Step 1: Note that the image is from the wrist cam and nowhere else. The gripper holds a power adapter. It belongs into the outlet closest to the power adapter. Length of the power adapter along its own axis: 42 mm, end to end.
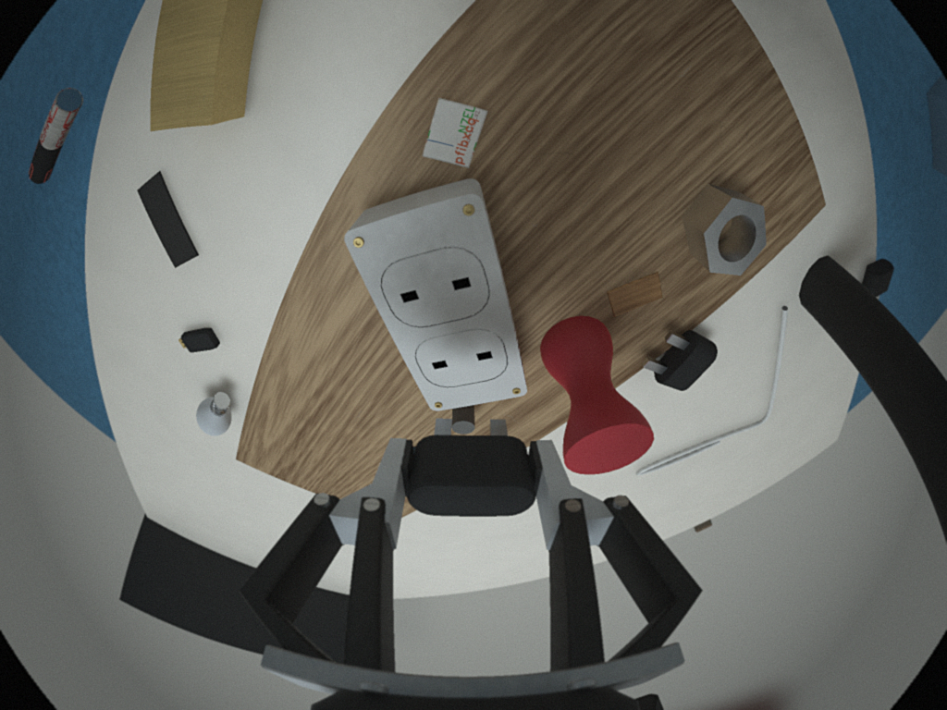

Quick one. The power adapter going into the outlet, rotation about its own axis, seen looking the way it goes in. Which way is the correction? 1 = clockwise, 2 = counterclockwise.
2
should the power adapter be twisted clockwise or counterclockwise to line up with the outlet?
counterclockwise
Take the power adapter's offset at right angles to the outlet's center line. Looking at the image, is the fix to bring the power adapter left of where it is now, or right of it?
The fix is to bring it left.
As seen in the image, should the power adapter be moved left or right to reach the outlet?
Left
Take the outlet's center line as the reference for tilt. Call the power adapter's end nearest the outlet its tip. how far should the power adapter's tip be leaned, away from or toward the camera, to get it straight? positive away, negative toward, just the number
-15.6°
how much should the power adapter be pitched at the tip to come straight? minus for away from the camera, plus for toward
+15.6°
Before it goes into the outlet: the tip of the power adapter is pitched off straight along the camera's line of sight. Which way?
Away from the lens
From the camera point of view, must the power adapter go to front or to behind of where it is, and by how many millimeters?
To front, 3.1 mm
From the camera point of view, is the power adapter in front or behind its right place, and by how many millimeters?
Behind, 3.1 mm
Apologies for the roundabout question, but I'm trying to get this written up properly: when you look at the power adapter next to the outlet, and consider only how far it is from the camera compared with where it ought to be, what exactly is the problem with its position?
It's too far from the camera
